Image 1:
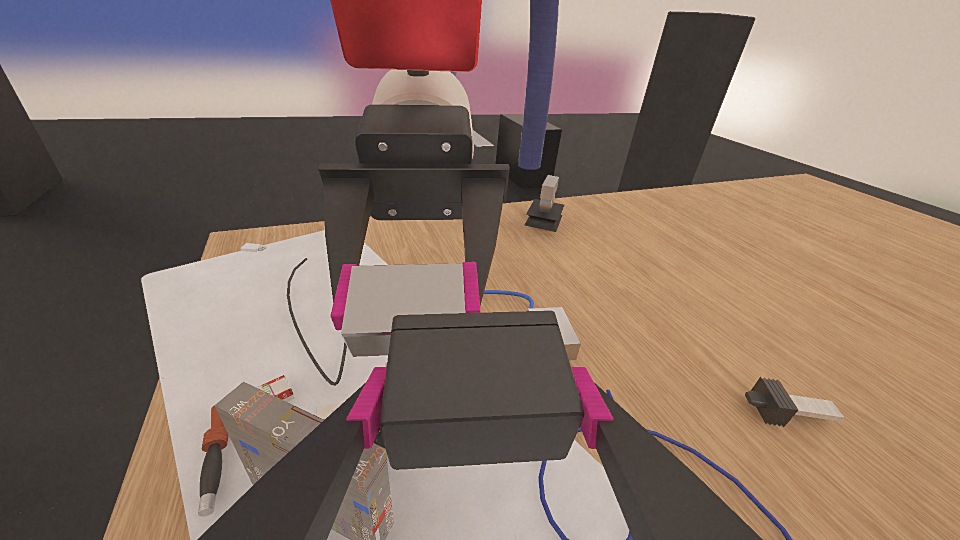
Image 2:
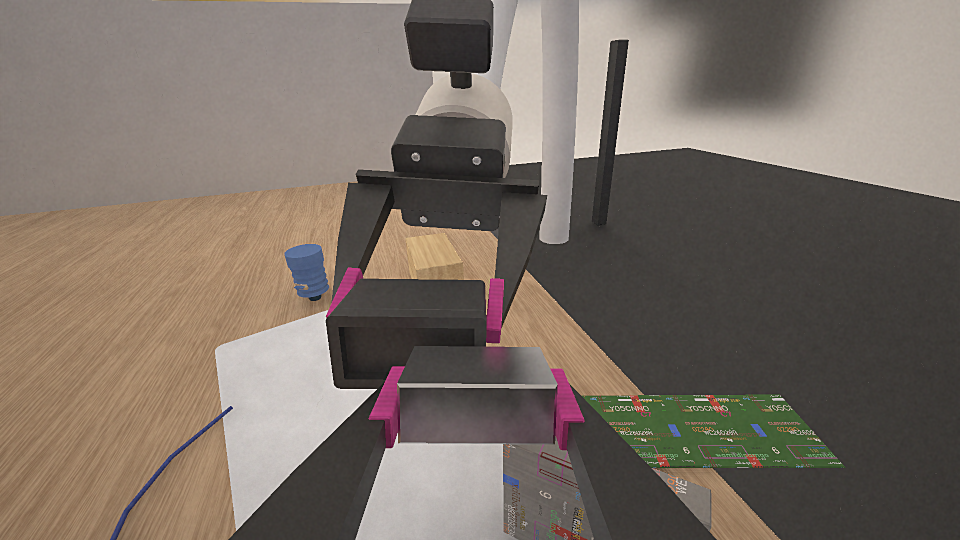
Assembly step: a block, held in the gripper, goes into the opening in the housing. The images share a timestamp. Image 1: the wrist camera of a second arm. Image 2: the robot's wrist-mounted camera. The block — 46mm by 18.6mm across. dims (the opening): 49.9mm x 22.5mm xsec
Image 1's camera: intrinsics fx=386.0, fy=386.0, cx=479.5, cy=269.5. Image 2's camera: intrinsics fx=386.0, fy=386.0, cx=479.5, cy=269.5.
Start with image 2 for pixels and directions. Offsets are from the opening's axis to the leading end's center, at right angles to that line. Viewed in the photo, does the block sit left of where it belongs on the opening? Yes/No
No
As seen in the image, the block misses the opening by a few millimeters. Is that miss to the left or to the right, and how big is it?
To the right, 26 mm
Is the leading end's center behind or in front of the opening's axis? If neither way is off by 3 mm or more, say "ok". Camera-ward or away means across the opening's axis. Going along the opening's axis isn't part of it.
ok
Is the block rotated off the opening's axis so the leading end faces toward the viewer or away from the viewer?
away
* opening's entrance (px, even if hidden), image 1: (474,340)
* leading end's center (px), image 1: (406,344)
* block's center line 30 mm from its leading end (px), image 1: (409,282)
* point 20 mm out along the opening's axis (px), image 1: (471,302)
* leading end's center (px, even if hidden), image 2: (477,369)
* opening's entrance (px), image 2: (407,354)
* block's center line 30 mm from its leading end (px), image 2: (477,409)
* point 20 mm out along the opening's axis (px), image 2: (396,387)
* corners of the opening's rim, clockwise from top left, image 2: (338,326), (474,328), (474,380), (344,379)
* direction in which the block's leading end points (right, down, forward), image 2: [-0.01, -0.14, 0.99]
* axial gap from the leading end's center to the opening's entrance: 3 mm
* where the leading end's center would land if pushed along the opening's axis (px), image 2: (477,365)
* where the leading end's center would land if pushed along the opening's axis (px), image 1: (406,350)
